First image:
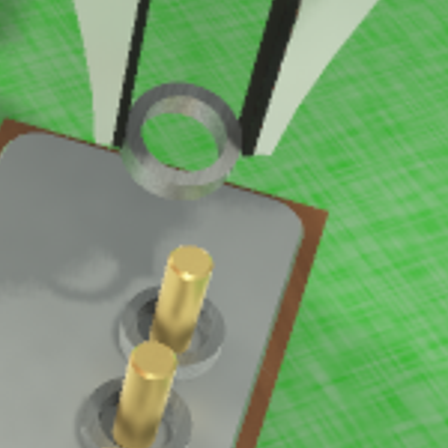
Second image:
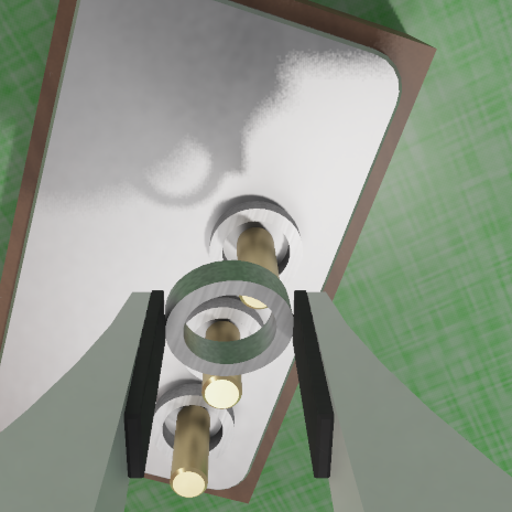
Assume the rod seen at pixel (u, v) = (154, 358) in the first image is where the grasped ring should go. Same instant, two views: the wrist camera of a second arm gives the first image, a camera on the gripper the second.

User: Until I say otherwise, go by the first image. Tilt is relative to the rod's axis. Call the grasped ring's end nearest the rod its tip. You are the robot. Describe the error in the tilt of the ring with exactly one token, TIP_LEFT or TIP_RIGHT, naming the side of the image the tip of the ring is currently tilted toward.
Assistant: TIP_LEFT
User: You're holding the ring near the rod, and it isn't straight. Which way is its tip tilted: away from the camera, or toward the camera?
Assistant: away
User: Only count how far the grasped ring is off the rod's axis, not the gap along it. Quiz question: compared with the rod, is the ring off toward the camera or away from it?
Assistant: Away from it
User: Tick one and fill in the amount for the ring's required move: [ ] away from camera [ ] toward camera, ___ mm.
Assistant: Toward camera, 33 mm
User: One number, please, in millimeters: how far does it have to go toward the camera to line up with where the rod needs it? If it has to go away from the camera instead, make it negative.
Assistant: +33 mm
